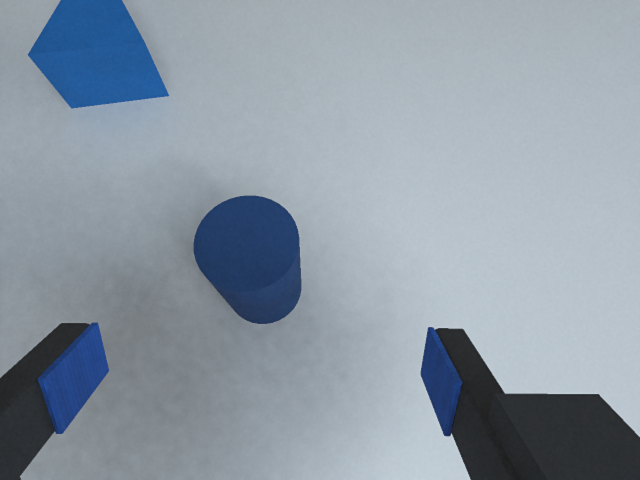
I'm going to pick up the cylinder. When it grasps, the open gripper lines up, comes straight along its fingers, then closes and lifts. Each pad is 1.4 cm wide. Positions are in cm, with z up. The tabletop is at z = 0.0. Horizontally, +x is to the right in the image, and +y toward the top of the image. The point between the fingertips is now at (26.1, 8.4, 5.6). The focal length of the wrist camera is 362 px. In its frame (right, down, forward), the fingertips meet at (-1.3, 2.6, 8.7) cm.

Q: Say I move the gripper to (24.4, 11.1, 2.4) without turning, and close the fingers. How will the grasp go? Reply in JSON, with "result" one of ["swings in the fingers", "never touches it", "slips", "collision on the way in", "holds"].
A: {"result": "holds"}

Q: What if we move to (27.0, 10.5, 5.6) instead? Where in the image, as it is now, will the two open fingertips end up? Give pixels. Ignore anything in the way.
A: (158, 264) and (447, 269)

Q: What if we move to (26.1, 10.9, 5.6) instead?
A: (126, 249) and (413, 255)

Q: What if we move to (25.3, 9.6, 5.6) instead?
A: (82, 296) and (385, 301)
